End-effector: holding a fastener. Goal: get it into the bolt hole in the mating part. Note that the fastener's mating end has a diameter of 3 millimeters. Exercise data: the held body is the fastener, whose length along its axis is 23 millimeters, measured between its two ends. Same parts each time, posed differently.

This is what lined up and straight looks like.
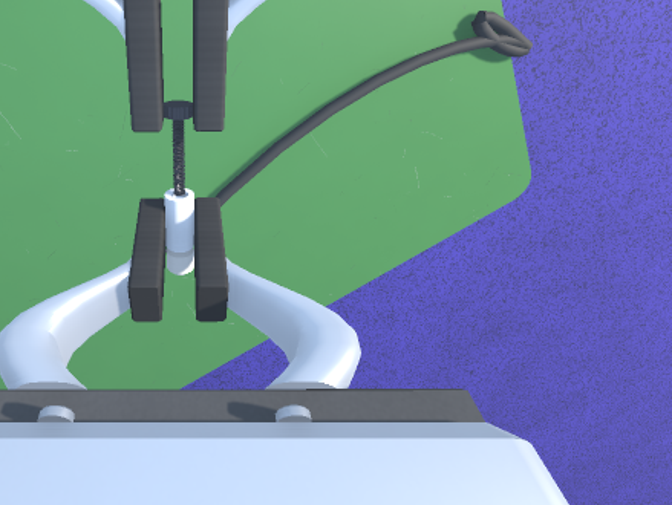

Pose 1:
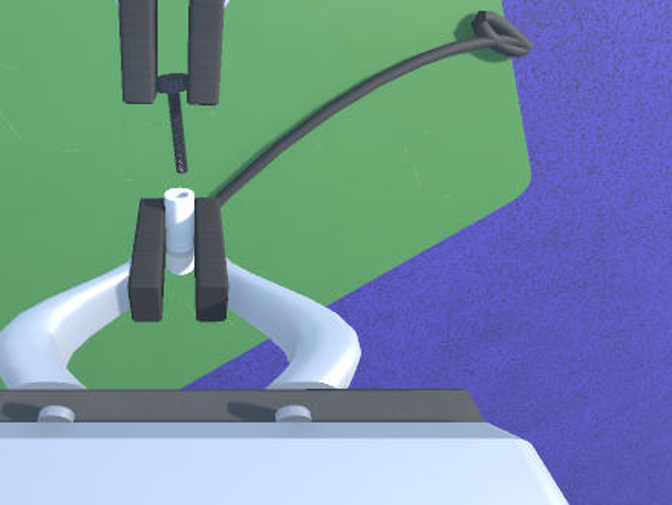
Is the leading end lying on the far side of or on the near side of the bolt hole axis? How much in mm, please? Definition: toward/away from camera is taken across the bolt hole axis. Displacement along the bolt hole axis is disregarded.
1 mm to the near side
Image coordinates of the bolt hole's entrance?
(179,194)

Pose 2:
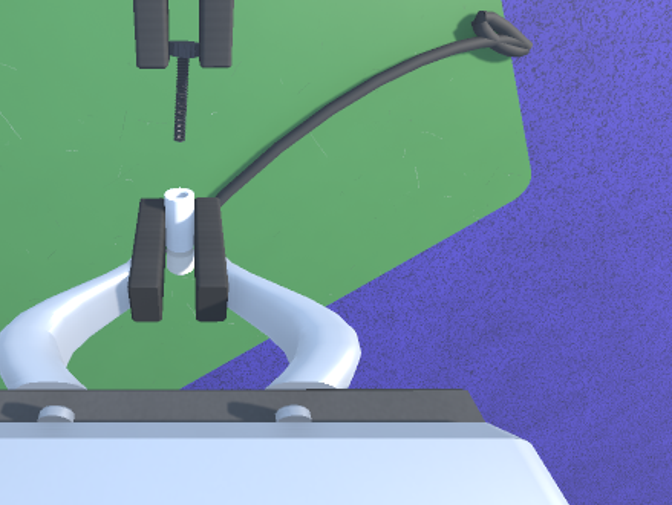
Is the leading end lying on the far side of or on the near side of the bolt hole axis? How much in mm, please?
4 mm to the far side
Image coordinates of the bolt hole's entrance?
(179,194)

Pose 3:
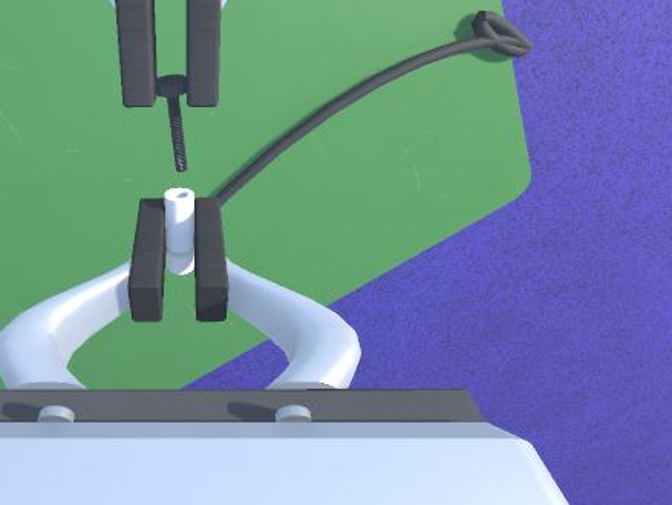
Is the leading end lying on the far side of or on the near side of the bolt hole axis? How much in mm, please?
1 mm to the far side
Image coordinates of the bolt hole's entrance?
(179,194)

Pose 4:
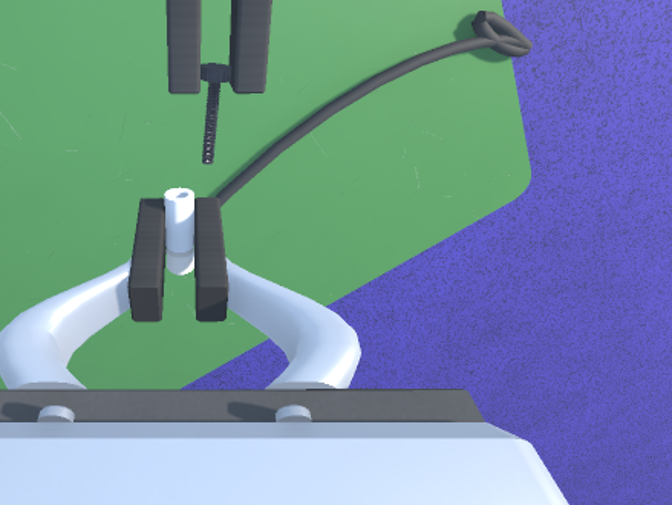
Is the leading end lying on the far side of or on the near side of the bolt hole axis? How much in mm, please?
0 mm
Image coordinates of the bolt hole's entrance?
(179,194)

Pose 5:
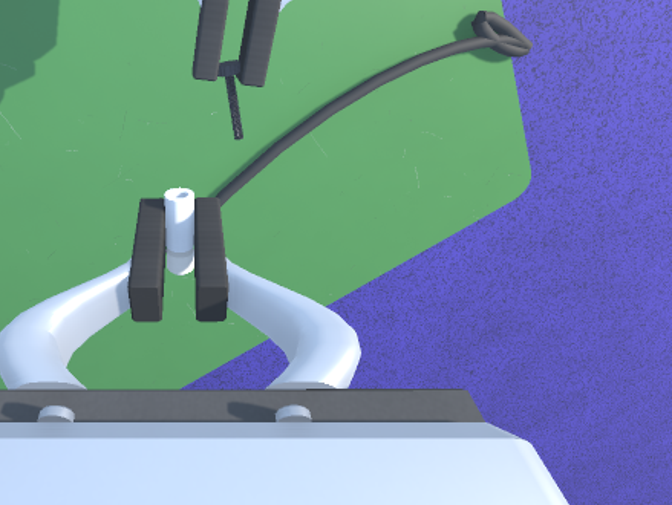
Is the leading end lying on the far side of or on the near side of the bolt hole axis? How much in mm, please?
29 mm to the far side
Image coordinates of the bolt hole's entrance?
(179,194)

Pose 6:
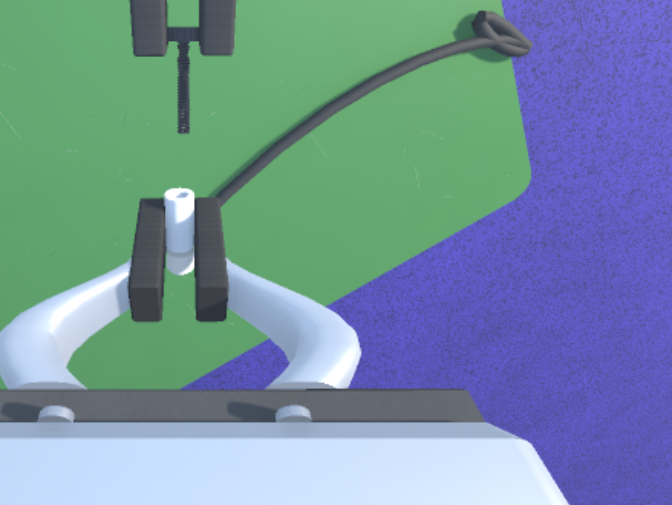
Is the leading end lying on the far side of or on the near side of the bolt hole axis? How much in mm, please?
1 mm to the near side
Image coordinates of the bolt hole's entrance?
(179,194)

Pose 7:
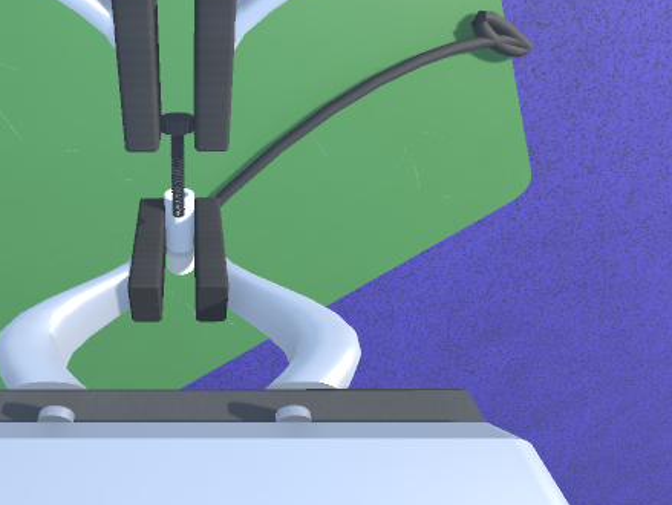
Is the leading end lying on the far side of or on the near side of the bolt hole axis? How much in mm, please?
11 mm to the near side
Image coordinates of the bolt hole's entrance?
(179,194)
